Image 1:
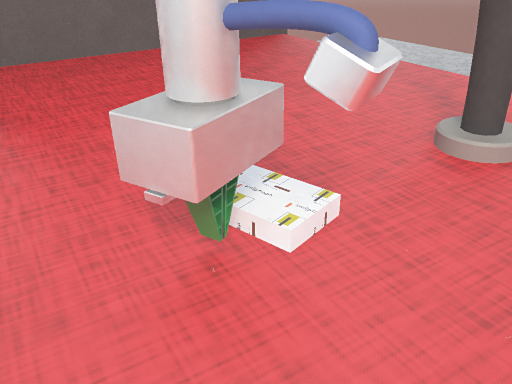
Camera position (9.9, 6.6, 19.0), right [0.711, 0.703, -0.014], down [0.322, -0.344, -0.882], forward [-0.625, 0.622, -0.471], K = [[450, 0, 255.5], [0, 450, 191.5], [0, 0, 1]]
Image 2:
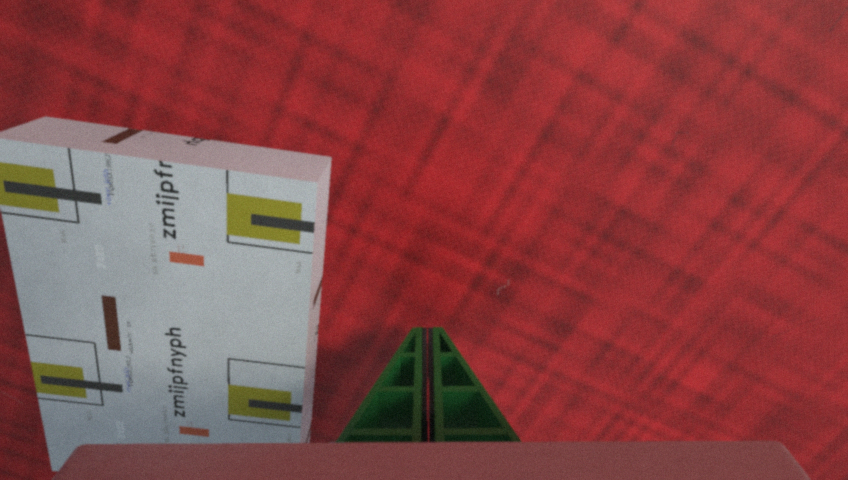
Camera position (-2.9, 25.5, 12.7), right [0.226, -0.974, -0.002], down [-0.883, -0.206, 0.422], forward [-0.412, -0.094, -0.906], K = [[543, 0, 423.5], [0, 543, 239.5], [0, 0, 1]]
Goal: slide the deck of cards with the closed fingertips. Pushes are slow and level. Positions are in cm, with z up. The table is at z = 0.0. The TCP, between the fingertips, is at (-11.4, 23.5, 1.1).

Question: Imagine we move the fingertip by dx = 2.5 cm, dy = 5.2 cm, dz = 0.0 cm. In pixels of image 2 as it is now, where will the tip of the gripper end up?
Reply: (236, 229)

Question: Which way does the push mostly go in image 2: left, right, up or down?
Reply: left

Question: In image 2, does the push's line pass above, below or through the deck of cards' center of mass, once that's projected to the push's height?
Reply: Above it

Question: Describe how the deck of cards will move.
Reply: It slides, and turns counterclockwise by about 25° (seen from above).
